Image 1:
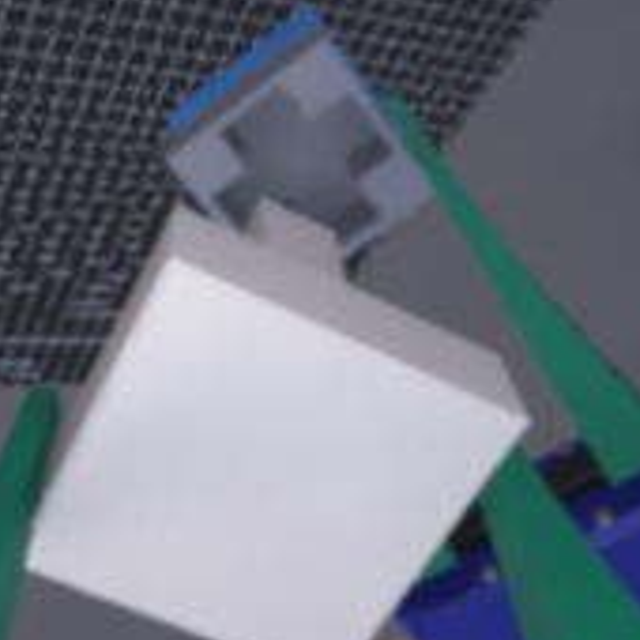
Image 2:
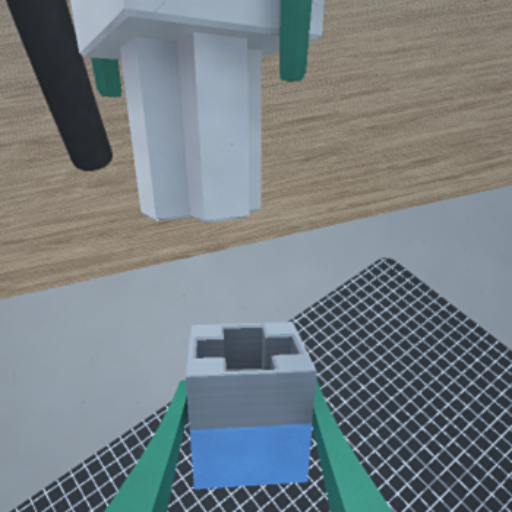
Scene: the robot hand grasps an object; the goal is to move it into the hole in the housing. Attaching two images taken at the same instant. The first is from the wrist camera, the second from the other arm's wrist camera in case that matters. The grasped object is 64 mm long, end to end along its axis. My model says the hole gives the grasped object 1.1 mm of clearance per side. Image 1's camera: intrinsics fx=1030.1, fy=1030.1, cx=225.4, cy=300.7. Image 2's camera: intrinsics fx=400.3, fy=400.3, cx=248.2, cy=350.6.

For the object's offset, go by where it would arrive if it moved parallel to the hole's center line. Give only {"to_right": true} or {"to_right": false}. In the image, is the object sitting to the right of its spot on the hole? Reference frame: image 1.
{"to_right": false}

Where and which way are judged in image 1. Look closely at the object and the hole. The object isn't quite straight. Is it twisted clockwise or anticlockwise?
anticlockwise

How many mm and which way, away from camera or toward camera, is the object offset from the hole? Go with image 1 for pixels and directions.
6.4 mm away from the camera.

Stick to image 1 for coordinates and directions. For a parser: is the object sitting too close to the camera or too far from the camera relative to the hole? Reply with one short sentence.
It is too far from the camera.

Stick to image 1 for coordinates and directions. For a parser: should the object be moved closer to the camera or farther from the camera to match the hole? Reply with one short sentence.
It should be moved closer to the camera.

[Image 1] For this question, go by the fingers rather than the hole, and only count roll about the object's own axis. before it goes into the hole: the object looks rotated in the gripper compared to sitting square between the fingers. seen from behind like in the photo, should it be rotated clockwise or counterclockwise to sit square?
counterclockwise

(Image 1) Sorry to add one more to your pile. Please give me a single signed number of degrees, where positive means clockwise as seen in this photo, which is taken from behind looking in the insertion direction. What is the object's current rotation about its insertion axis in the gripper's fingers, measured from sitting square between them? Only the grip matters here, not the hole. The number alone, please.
29
